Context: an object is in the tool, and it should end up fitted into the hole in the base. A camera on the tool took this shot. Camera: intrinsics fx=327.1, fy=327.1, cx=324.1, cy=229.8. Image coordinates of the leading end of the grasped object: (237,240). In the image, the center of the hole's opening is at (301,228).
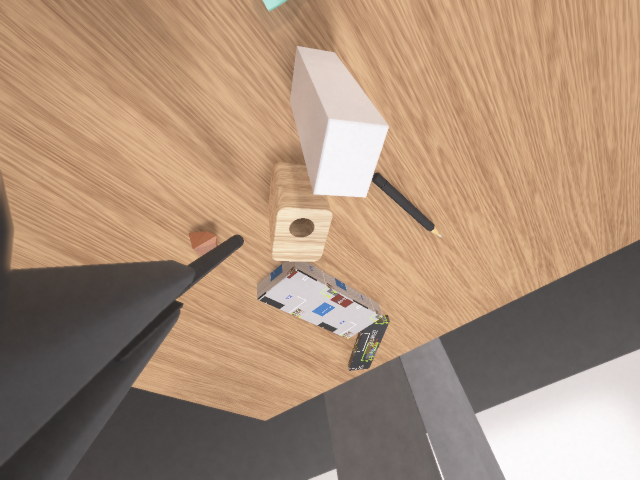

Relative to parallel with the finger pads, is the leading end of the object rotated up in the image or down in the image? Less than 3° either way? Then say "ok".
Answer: ok

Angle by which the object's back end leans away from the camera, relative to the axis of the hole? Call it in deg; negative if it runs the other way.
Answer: -33

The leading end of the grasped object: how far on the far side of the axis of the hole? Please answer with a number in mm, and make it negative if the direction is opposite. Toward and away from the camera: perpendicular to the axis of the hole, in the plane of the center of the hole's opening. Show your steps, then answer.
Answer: Leading end at (237,240), hole at (301,228)
Gap along the axis ≈ 1.8 mm
Pushed straight in, it lands at (237,238)
Its miss has a component of 6.0 px away from the camera
Scale that way ≈ 1.24 px/mm
Offset = 6.0 / 1.24 = 4.8 mm
Answer: 4.8

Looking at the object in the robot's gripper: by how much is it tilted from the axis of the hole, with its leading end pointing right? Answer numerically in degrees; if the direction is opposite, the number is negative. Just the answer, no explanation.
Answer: 10
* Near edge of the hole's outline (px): (302,218)
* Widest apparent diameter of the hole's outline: 26 px
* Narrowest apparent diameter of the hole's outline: 19 px
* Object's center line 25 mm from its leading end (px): (224,250)
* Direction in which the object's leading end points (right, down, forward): [0.00, -0.16, 0.99]
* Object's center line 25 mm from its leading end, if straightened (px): (236,272)
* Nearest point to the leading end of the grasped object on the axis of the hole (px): (302,230)
